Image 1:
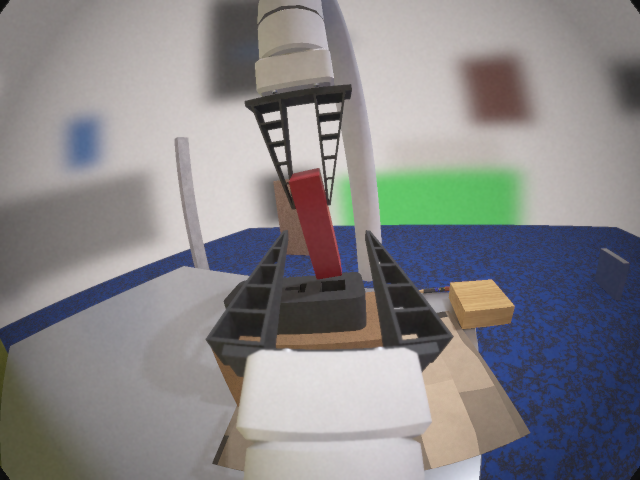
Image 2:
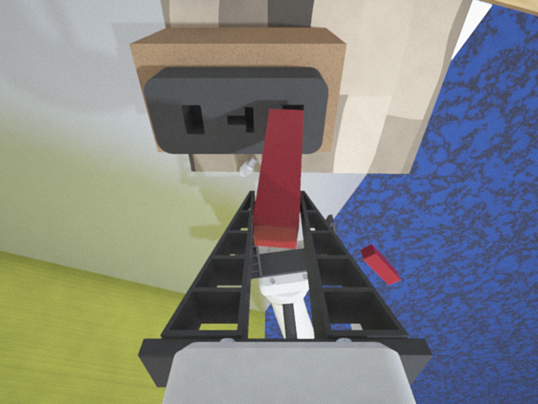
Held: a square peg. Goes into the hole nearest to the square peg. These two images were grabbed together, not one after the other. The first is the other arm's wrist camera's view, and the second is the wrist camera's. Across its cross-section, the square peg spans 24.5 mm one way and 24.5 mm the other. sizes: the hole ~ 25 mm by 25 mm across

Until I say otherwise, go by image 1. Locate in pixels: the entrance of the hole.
(332, 285)
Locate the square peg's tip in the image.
(329, 270)
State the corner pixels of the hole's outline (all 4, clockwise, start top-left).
(321, 281), (344, 279), (345, 289), (319, 292)
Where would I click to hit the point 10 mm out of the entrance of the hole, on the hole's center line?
(331, 276)
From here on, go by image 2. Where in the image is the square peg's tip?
(285, 122)
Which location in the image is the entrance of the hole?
(287, 120)
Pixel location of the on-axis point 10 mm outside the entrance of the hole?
(288, 125)
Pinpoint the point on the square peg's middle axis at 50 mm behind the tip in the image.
(281, 171)
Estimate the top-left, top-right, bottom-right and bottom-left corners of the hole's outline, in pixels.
(272, 104), (304, 104), (301, 134), (271, 134)
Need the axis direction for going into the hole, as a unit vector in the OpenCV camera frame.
[0.00, -0.61, 0.79]
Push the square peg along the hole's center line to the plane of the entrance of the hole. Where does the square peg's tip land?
(285, 115)
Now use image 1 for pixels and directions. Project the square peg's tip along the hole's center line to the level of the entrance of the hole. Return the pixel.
(330, 284)
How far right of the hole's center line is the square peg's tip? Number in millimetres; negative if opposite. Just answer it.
-1.8
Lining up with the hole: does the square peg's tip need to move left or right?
right
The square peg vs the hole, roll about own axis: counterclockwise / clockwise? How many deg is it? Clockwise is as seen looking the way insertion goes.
0 degrees
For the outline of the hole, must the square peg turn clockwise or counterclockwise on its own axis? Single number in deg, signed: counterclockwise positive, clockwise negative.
0
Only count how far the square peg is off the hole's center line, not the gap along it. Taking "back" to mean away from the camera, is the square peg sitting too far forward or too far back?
too far back
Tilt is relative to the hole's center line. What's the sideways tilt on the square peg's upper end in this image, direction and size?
Left, 6°
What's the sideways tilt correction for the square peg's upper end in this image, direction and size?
Right, 6°
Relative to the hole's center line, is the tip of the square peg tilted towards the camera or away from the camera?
away
